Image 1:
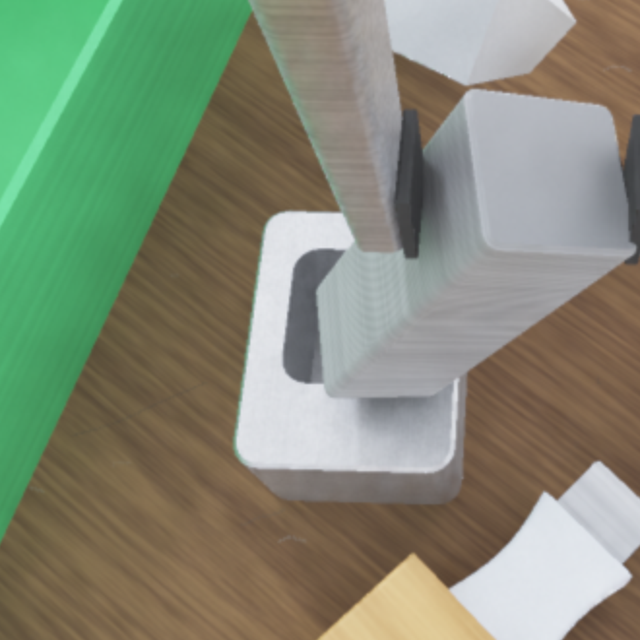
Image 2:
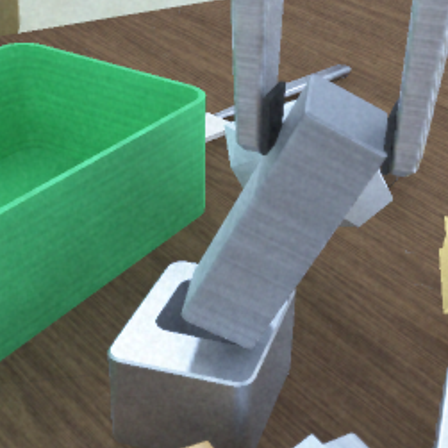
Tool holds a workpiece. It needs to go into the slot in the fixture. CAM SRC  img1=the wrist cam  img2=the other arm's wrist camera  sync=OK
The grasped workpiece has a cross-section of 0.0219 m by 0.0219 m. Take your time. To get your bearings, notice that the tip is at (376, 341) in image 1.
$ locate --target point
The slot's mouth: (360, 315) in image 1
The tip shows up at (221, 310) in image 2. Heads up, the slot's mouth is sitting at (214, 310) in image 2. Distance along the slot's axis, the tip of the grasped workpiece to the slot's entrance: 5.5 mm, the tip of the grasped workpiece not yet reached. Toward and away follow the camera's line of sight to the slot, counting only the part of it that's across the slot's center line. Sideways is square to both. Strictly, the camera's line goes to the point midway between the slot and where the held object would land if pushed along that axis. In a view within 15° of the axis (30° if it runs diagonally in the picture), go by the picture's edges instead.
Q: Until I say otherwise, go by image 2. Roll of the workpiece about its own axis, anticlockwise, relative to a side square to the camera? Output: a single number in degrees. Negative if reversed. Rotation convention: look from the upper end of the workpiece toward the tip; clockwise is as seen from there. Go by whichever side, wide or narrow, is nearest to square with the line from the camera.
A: +12
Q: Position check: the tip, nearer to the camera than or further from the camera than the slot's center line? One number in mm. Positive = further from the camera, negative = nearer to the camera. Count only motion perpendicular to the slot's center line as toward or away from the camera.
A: -8
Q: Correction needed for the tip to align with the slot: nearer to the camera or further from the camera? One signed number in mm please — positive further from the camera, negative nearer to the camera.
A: +8
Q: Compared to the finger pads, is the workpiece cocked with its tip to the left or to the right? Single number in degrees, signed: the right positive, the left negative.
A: -26
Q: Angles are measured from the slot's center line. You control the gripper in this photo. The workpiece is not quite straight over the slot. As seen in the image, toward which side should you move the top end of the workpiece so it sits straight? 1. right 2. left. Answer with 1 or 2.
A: 2
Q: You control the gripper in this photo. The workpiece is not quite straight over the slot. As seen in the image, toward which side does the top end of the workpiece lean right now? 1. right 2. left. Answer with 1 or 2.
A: 1
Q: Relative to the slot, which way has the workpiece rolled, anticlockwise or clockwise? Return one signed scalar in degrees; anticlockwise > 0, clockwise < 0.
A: +10
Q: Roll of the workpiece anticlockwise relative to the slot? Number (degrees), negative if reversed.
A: +10
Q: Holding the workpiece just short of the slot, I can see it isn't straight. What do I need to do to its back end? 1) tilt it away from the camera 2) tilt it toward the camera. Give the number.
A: 1
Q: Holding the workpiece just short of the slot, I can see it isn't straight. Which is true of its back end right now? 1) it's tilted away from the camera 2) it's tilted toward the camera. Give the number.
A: 2
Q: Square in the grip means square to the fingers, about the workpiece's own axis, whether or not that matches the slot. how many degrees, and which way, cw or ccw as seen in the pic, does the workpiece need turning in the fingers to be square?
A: 10° cw
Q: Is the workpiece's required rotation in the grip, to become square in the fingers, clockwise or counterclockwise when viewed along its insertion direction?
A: Clockwise
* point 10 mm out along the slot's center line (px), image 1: (352, 294)
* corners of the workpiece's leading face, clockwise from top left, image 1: (318, 288), (422, 291), (433, 393), (327, 395)
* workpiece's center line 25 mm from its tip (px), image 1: (424, 295)
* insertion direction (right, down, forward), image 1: [0.00, 0.38, 0.92]
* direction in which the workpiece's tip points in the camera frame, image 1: [-0.43, 0.33, 0.84]
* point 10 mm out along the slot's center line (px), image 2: (214, 280)
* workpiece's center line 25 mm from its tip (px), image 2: (262, 248)
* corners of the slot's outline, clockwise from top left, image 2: (184, 276), (274, 293), (247, 347), (149, 327)
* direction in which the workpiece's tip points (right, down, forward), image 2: [-0.48, 0.66, 0.57]
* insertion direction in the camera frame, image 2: [-0.07, 0.83, 0.56]
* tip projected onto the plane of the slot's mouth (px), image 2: (221, 327)
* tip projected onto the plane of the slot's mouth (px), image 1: (380, 351)
